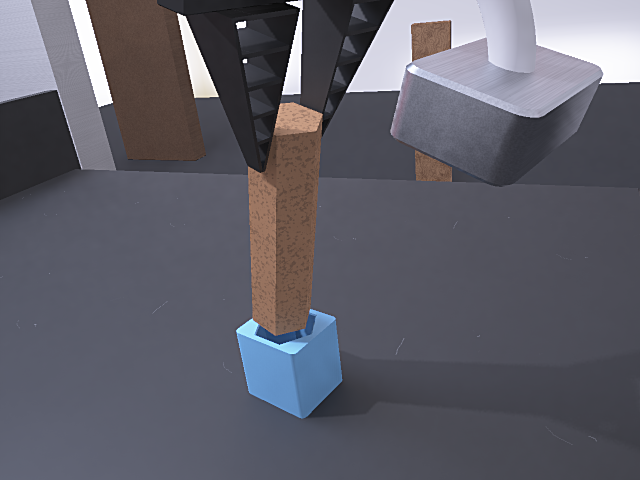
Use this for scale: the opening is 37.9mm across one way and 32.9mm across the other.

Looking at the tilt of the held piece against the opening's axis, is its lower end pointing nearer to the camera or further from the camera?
further
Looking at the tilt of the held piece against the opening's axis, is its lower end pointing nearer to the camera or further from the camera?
further
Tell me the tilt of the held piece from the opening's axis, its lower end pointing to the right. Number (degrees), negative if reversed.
-7
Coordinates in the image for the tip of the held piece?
(282, 313)
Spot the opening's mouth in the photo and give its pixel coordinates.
(285, 324)
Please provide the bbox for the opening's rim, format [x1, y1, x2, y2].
[256, 308, 314, 342]
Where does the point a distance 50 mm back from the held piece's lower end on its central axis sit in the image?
(283, 247)
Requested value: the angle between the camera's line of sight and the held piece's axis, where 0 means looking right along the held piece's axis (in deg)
44°
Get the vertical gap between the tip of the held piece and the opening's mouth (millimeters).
8 mm
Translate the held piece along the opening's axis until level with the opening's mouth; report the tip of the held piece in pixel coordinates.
(283, 324)
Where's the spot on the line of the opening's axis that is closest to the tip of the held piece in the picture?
(284, 313)
